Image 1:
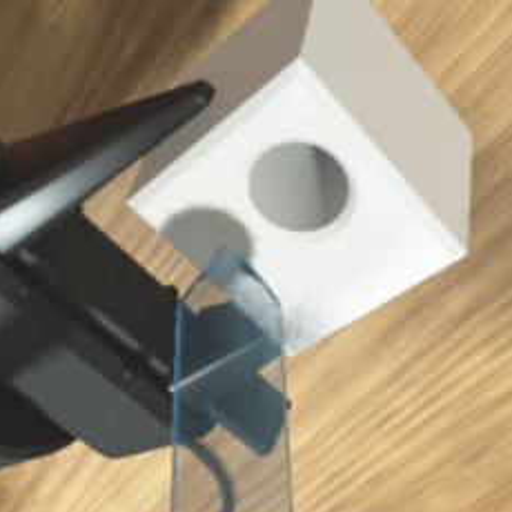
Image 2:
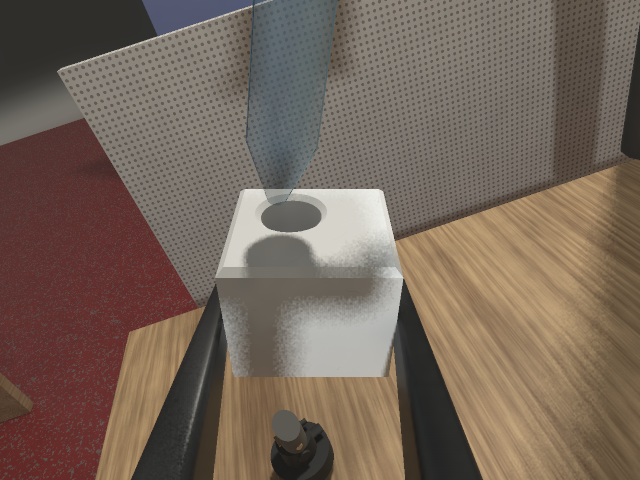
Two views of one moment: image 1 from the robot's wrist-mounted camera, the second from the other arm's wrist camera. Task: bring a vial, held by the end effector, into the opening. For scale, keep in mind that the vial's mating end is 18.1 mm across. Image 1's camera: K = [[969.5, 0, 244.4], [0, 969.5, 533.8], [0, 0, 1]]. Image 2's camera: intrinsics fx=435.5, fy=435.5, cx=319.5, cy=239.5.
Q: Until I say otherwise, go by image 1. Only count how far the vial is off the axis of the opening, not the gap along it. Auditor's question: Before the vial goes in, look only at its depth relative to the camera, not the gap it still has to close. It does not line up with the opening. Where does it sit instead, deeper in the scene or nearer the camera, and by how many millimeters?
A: Deeper in the scene, 8.3 mm

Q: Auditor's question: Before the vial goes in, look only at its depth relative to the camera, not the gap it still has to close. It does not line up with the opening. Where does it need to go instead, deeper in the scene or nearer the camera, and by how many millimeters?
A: Nearer the camera, 8.3 mm

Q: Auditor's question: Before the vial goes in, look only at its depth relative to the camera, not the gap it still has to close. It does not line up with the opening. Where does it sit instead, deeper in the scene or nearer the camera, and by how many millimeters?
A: Deeper in the scene, 8.3 mm

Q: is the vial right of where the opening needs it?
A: no

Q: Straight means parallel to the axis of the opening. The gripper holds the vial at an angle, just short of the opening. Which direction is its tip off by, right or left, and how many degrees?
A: Left, 10 degrees

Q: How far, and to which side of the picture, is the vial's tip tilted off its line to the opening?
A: 10° to the left
